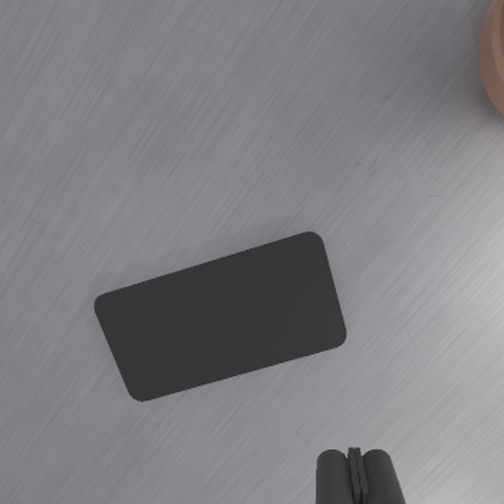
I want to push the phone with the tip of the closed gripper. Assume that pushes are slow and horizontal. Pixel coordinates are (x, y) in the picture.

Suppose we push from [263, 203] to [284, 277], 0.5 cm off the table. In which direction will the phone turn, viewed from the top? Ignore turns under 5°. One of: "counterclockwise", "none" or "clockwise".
clockwise
